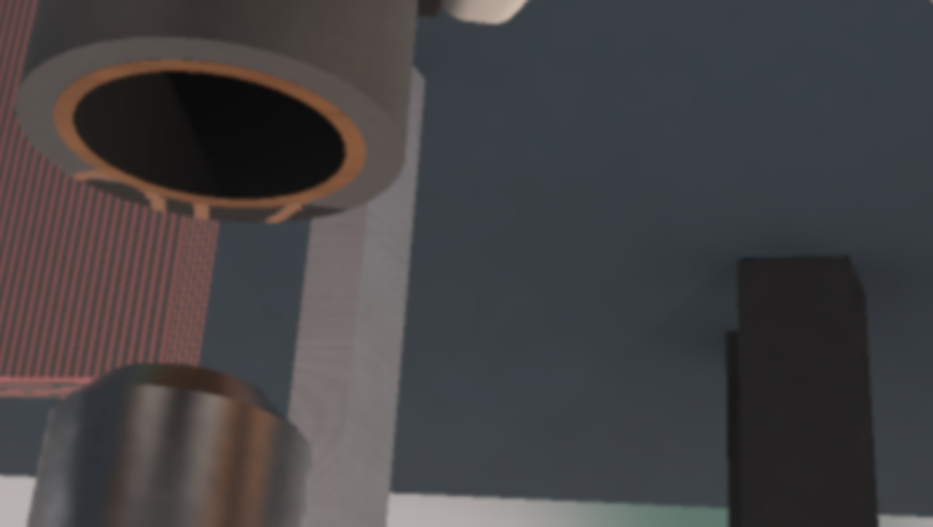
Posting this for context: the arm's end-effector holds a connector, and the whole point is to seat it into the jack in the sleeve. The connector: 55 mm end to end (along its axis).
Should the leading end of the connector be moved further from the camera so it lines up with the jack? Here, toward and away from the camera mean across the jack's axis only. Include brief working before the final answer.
Tip at (186, 400), jack at (209, 139)
Gap along the axis ≈ 13.1 mm
Pushed straight in, it lands at (215, 205)
Its miss has a component of 65.0 px further from the camera
Scale that way ≈ 6.79 px/mm
Offset = 65.0 / 6.79 = 9.6 mm
So: No
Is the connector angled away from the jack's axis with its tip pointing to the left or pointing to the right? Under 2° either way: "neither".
neither
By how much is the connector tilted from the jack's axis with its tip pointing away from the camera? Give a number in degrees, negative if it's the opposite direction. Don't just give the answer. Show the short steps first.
If it were straight, the connector would be seen about 73° from end-on
It's seen about 69° from end-on
Its tail end leans 73 - 69 = 4° nearer to the camera, so its tip points further from the camera
So: 4
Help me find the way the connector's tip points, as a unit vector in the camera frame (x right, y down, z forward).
[0.13, -0.80, 0.59]
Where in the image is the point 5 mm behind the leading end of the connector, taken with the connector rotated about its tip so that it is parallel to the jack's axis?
(174, 482)
